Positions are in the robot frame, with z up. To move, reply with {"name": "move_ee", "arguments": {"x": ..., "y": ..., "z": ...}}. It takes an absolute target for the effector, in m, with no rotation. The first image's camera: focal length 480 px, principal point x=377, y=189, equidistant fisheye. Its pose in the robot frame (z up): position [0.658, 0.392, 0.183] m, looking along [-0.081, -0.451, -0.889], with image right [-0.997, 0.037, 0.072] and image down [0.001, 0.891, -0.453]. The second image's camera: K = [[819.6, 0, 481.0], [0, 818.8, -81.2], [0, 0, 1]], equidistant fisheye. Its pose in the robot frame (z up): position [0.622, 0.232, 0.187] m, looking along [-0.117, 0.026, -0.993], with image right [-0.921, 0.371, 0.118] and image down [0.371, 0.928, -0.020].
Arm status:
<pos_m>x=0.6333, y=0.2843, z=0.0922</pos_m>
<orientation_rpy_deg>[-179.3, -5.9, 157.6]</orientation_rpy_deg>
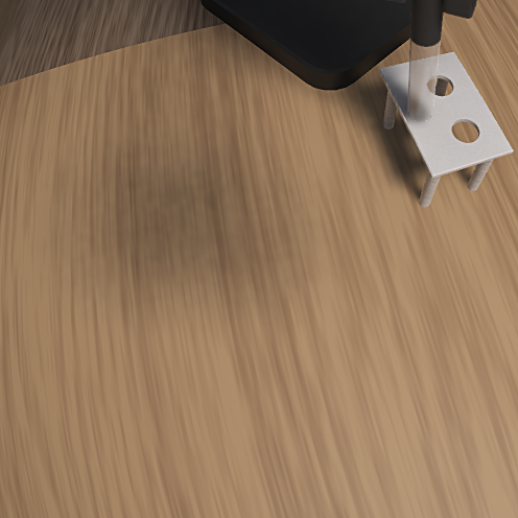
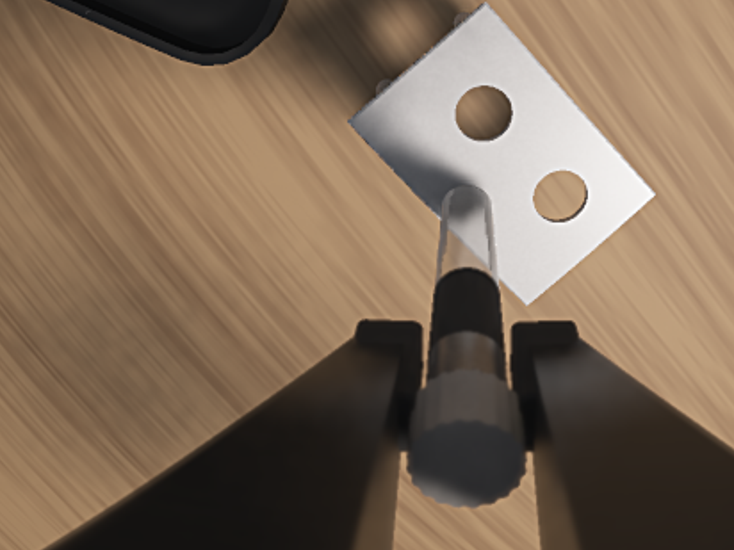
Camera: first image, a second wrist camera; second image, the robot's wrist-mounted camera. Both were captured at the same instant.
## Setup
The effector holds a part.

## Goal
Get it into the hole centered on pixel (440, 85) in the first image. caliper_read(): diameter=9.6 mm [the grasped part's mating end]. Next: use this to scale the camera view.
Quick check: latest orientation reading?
[-179.3, -5.9, 157.6]
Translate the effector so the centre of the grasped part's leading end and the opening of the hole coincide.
{"name": "move_ee", "arguments": {"x": 0.6234, "y": 0.2690, "z": 0.0903}}
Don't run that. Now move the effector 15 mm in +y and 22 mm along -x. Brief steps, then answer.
Now at x=0.6333, y=0.2843, z=0.0922
Move by x=-0.0220, y=0.0150, z=0.0000
x: 0.6333 - 0.0220 = 0.6113
y: 0.2843 + 0.0150 = 0.2993
z: 0.0922 + 0.0000 = 0.0922
Final answer: {"name": "move_ee", "arguments": {"x": 0.6113, "y": 0.2993, "z": 0.0922}}
